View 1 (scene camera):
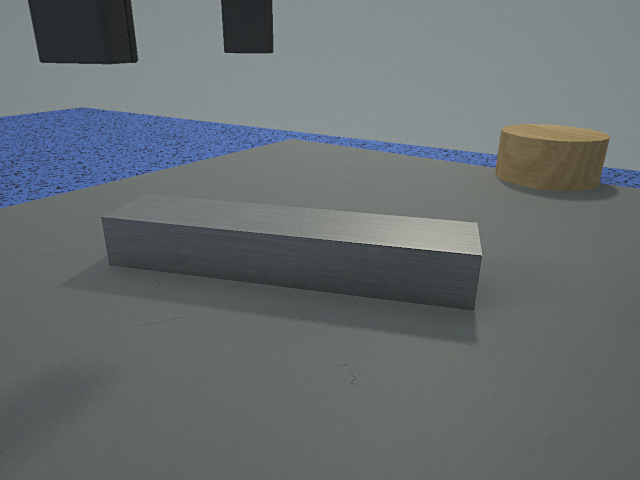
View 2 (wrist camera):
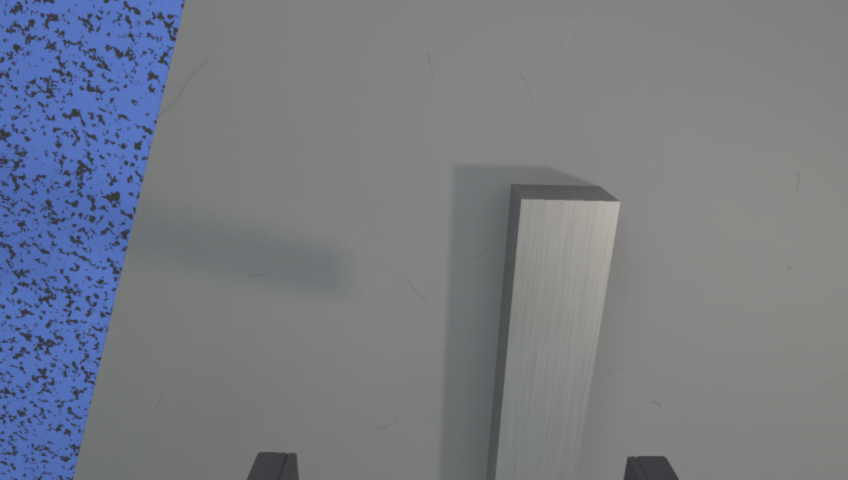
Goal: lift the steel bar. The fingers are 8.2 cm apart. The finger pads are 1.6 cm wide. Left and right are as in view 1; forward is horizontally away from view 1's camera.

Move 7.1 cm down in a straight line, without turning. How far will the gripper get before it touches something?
About 6.2 cm
